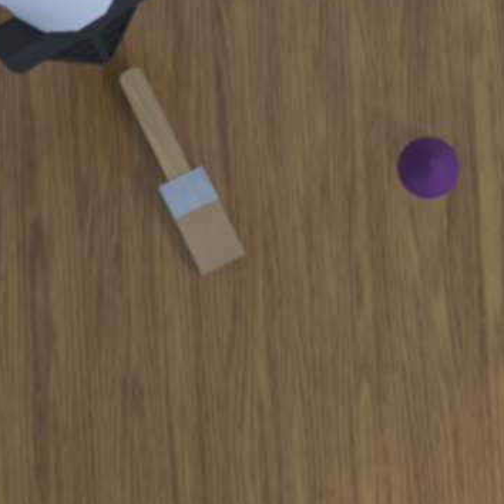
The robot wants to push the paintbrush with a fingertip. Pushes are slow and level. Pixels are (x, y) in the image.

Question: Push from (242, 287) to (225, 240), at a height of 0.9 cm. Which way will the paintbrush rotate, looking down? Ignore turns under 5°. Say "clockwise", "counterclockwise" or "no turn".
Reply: no turn
